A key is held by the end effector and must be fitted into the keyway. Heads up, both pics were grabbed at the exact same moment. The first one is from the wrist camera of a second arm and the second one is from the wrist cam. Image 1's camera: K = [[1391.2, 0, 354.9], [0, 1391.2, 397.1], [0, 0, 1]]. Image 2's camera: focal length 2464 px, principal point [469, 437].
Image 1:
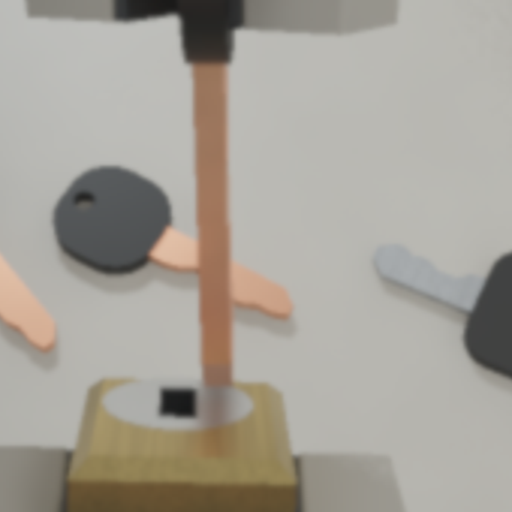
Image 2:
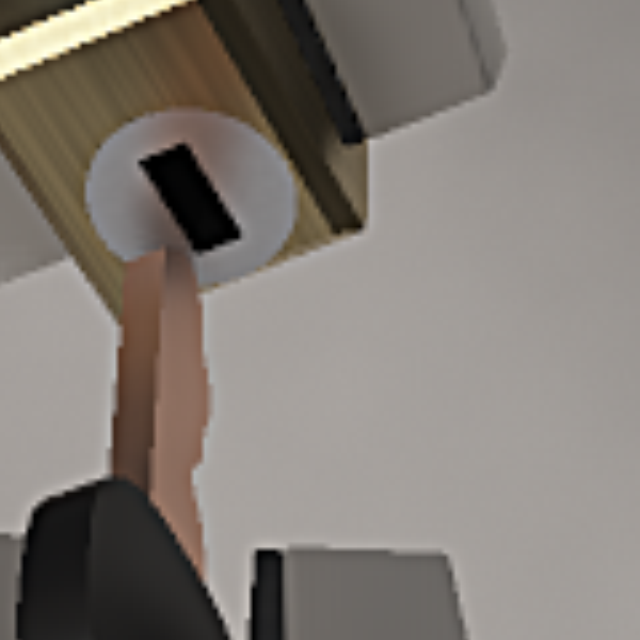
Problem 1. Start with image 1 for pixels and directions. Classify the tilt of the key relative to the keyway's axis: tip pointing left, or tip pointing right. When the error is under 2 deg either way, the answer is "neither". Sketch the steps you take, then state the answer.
Tip at [218, 383]
30 mm back along its center line: [209, 40]
If it were straight, that would be at [231, 40]
The difference has a component of 21.3 px left
At about 12.19 px/mm, that's 21.3 / 12.19 = 1.7 mm
Its back end leans asin(1.7 / 30) = 3° that way, so its tip points right
So: Right

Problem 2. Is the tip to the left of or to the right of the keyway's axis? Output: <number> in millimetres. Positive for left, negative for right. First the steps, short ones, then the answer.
Tip at [218, 383], keyway at [178, 402]
Gap along the axis ≈ 0.5 mm
Pushed straight in, it lands at [218, 388]
Its miss has a component of 39.5 px right
Scale that way ≈ 11.36 px/mm
Offset = 39.5 / 11.36 = 3.5 mm
So: -3.5

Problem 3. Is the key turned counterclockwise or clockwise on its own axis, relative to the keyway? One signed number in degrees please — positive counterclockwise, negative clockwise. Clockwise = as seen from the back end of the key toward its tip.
-3

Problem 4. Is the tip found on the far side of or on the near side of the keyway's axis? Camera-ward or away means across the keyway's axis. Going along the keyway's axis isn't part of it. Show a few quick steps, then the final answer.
Image 1: tip at [218, 383], keyway at [178, 402]
Image 2: tip at [171, 271], keyway at [191, 199]
Let g be the gap along the axis, d the offset away from image 1's camera, and s the offset to the right in image 1
s ≈ 3.5 mm
In image 1 it looks 1.9 mm out along the axis: 0.94 g + 0.35 d - 0.01 s = 1.9
In image 2 it looks -0.7 mm across the axis (right is positive): 0.56 d - 0.83 s = -0.7
Solving: g = 0.6 mm, d = 3.9 mm
So: Far side
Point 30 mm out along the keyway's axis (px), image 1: [187, 50]
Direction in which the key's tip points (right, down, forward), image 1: [-0.01, 0.94, 0.35]
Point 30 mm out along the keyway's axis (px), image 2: [149, 519]
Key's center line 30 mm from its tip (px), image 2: [154, 585]
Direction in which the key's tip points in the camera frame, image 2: [-0.07, -0.61, 0.79]
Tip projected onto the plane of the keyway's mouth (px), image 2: [171, 266]
